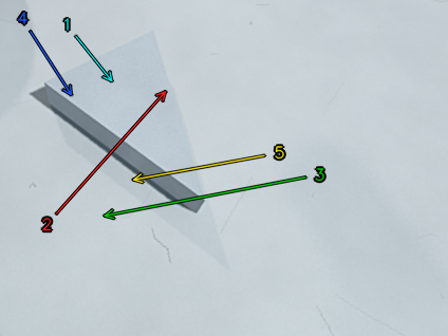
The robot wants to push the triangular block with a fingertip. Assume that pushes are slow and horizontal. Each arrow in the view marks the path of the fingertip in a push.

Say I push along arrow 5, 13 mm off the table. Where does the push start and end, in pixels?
From (264, 155) to (133, 179)

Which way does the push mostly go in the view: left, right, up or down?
left

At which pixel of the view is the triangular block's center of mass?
(130, 108)

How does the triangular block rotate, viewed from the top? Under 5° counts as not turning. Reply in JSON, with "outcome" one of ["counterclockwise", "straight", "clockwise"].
{"outcome": "clockwise"}
